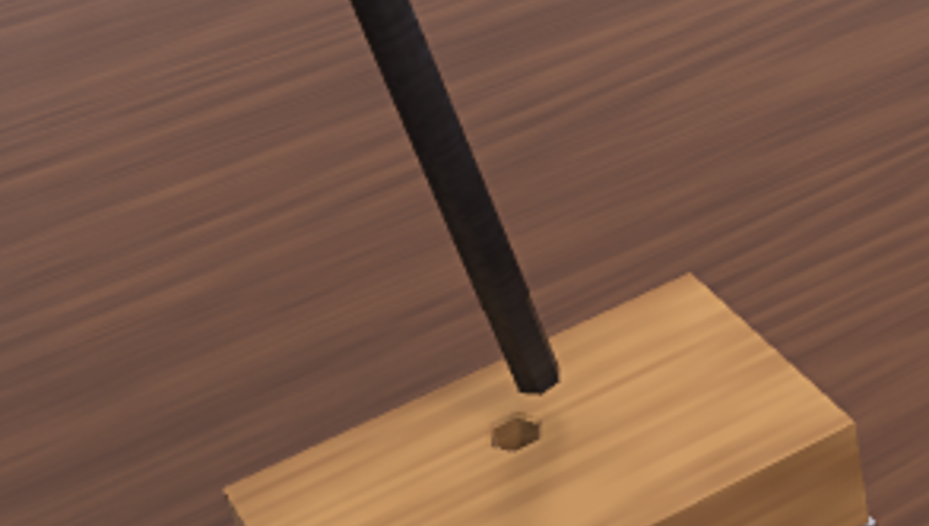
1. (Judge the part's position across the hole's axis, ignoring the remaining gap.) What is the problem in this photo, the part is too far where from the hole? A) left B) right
B
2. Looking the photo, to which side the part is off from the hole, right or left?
Right
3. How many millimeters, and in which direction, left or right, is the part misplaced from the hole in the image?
3 mm, right
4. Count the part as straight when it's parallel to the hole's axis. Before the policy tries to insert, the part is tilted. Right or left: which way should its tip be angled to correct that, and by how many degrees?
Left, 8 degrees
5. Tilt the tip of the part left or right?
Left
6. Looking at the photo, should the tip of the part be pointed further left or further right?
It should be pointed further left.
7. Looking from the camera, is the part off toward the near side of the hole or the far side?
Far side
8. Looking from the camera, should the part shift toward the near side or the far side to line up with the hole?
Near side
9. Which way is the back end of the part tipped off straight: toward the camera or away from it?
The back end is tipped toward the camera.
